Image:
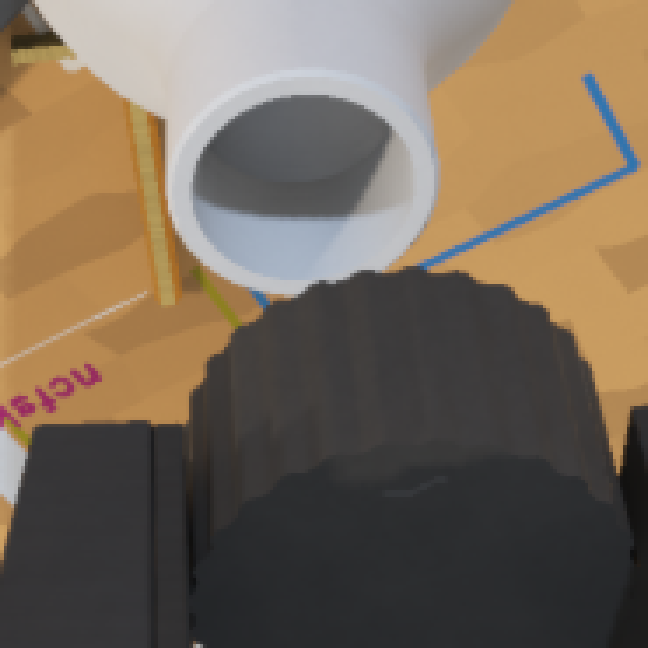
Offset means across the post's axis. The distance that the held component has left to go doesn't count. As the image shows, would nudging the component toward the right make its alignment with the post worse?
Yes

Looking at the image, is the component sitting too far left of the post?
No

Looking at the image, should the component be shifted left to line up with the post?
Yes

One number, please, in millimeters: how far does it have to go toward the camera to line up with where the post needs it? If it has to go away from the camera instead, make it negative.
+1.7 mm

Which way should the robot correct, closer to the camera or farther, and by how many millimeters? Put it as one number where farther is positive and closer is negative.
-1.7 mm
